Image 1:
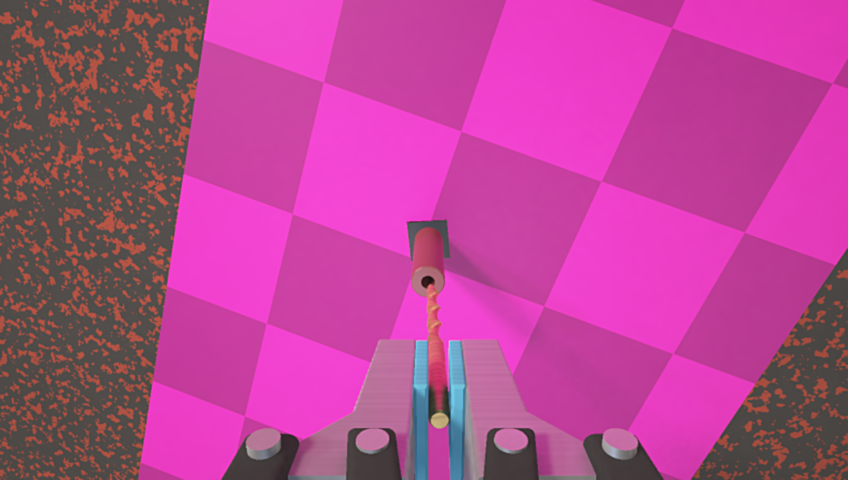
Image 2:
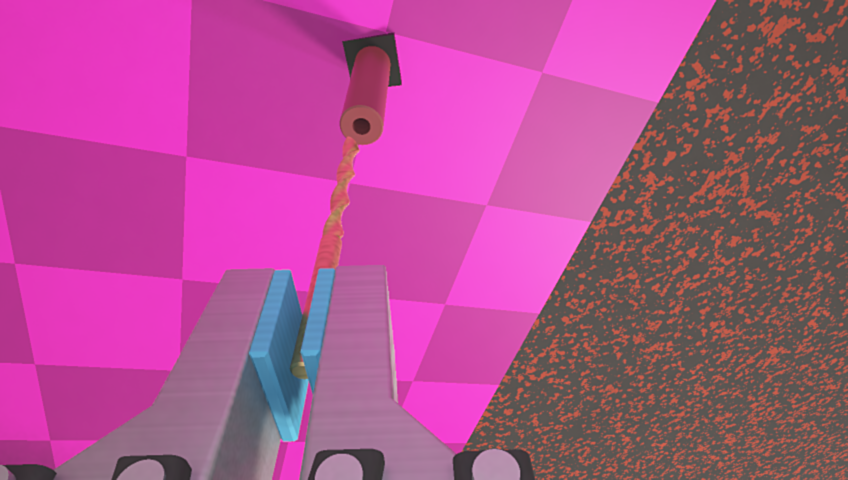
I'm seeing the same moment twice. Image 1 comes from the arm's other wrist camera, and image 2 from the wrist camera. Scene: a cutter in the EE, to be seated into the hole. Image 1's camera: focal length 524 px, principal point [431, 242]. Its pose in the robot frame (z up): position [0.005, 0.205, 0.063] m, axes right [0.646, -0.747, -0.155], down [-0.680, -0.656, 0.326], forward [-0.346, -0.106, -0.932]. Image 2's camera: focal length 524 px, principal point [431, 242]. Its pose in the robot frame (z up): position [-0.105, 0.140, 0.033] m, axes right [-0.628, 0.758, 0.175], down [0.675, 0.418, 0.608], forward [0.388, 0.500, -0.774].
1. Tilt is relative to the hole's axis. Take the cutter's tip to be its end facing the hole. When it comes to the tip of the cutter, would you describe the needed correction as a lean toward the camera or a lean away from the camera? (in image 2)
Away

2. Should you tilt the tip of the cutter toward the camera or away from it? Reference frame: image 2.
away

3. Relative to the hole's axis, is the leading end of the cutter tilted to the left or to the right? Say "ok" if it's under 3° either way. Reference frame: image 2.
ok

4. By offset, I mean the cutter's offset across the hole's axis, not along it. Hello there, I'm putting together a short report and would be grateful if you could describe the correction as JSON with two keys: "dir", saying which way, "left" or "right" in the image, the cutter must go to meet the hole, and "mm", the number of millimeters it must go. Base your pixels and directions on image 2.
{"dir": "right", "mm": 1}

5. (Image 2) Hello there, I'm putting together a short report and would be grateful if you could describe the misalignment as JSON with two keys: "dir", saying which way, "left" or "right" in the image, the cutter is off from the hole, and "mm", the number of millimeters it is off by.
{"dir": "left", "mm": 1}

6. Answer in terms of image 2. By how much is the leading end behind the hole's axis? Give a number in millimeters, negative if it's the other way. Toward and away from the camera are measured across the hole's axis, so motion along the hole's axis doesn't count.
1

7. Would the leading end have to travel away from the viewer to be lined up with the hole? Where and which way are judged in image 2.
No
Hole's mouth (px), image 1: [427, 282]
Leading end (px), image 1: [432, 289]
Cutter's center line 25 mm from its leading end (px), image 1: [434, 326]
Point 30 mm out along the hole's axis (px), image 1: [427, 326]
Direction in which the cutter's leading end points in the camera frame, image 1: [-0.02, -0.29, 0.96]
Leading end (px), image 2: [352, 143]
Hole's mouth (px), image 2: [361, 126]
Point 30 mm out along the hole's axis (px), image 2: [349, 193]
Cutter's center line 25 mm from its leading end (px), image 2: [338, 206]
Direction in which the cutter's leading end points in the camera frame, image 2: [0.00, -0.65, 0.76]
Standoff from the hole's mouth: 7 mm
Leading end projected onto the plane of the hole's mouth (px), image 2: [355, 128]
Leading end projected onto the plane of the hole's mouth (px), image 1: [432, 280]

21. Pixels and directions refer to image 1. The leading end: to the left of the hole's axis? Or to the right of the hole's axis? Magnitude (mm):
2 mm right

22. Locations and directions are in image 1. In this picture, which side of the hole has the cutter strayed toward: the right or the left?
It has strayed toward the right.
